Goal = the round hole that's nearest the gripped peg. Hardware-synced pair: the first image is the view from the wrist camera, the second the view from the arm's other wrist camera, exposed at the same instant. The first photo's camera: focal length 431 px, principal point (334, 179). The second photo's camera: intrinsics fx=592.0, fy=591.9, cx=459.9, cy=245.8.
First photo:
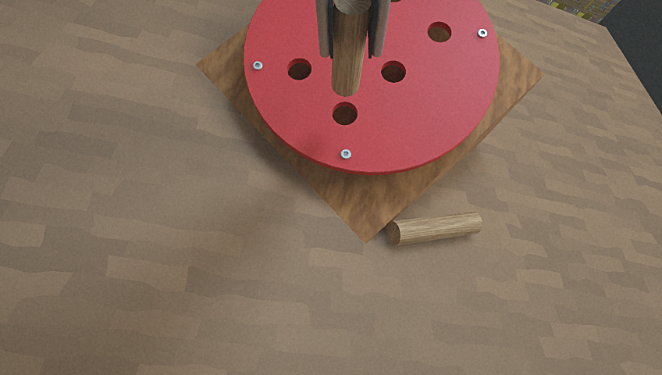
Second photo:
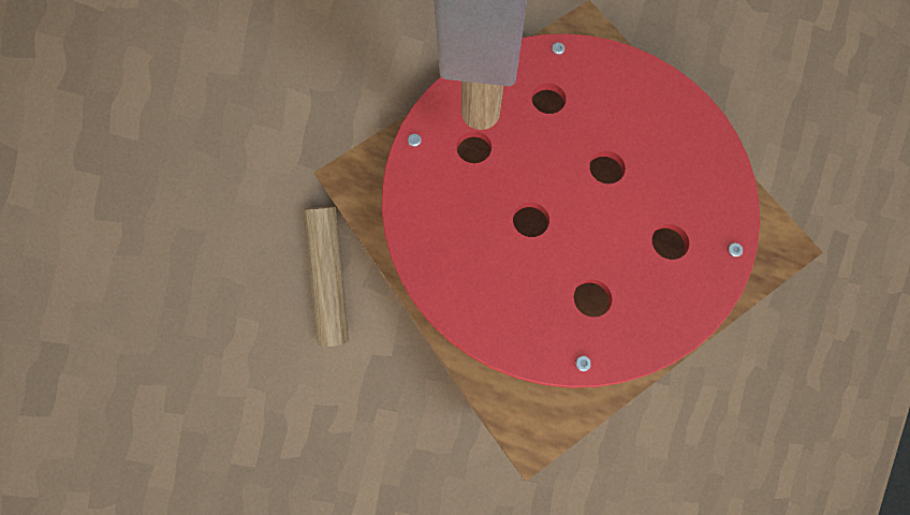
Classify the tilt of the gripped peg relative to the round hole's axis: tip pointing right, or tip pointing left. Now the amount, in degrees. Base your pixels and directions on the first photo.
Left, 2 deg
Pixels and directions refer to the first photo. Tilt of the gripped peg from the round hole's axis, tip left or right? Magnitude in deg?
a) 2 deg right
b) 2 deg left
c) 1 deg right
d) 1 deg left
b
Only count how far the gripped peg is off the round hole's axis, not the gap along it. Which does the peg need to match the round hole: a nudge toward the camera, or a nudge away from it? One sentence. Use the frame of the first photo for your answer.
It needs a nudge toward the camera.
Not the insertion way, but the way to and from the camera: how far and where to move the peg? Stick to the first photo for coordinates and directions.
2.0 mm closer to the camera
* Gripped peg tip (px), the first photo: (345, 84)
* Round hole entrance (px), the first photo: (344, 113)
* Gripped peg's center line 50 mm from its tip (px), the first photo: (352, 8)
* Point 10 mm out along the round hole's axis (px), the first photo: (345, 104)
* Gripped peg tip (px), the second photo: (480, 112)
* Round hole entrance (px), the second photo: (474, 147)
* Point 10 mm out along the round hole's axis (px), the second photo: (474, 134)
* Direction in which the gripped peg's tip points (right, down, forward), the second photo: [0.00, 0.25, 0.97]
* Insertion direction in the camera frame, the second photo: [0.01, 0.29, 0.96]
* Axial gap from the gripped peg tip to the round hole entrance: 26.2 mm
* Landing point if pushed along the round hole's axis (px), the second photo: (479, 147)
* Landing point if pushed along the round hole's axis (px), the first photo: (344, 109)
